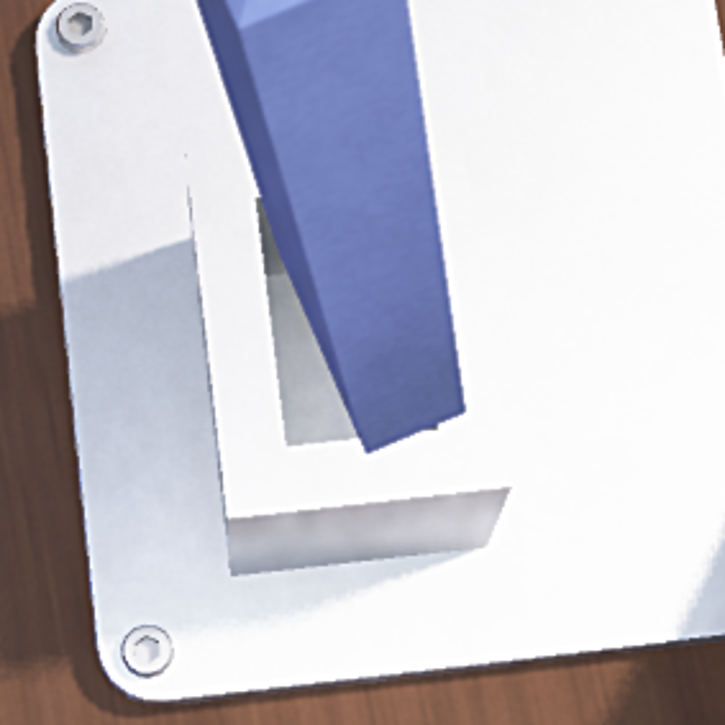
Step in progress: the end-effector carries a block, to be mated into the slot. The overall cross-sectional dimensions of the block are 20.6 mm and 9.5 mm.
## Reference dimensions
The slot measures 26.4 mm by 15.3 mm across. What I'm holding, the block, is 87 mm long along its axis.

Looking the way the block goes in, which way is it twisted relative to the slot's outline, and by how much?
Counterclockwise, 15°
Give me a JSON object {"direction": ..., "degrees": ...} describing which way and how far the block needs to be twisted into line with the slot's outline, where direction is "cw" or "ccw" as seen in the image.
{"direction": "cw", "degrees": 15}
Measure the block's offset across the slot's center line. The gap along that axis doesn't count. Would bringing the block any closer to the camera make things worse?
Yes
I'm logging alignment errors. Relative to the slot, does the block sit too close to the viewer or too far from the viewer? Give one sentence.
It sits too close to the viewer.
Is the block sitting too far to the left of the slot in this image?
No
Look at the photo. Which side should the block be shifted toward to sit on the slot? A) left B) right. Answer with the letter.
A
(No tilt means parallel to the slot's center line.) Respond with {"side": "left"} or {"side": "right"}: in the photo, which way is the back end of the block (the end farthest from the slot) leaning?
{"side": "left"}
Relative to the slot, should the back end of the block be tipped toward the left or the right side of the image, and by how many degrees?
Toward the right side, 7 degrees
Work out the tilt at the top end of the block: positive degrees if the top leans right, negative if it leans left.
-7°
